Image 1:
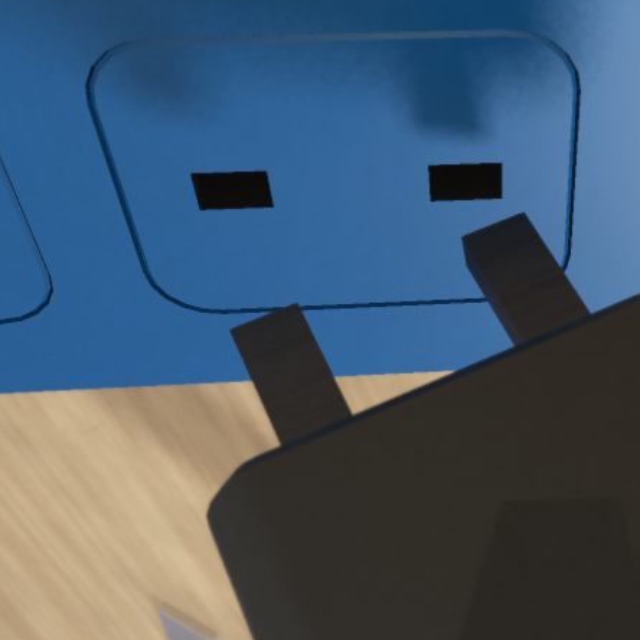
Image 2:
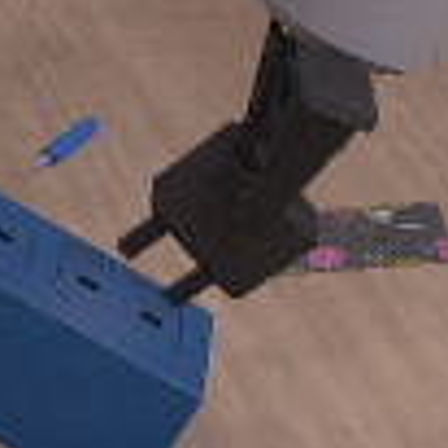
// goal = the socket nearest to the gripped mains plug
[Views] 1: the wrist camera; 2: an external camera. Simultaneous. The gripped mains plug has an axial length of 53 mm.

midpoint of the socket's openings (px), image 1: [350, 186]
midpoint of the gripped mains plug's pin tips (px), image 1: [382, 279]
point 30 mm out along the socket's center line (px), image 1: [349, 441]
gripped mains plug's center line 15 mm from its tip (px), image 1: [448, 400]
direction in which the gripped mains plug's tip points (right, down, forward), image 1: [-0.45, -0.74, 0.50]
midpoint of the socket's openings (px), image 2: [119, 301]
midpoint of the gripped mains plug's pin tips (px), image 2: [146, 276]
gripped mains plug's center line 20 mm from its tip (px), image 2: [195, 240]
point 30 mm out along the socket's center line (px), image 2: [166, 225]
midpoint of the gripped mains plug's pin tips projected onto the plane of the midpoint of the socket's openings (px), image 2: [127, 306]
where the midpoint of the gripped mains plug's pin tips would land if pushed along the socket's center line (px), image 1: [380, 187]

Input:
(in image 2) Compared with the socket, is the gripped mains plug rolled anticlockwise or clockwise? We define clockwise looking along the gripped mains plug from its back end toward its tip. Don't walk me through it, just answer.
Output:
anticlockwise

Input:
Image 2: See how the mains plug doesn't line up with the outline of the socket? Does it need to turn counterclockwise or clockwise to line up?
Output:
clockwise

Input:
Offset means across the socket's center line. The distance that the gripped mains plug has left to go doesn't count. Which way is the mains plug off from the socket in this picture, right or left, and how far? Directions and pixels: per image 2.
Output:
Right, 2.9 mm

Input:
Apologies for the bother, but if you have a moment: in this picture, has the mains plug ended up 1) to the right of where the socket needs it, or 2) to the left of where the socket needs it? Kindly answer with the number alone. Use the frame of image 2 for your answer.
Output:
1

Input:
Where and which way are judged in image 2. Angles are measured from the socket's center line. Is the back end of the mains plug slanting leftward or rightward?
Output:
It slants rightward.

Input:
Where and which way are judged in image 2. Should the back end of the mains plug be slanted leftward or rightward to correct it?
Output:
It should be slanted leftward.
